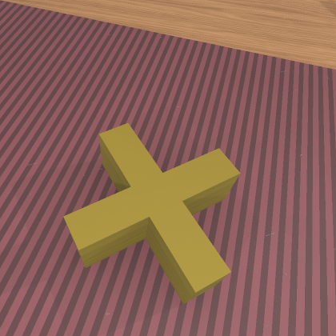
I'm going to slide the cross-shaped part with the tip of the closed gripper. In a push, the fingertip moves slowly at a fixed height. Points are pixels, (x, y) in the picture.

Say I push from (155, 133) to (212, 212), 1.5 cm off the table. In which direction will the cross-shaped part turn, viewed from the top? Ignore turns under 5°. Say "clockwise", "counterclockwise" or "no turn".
clockwise
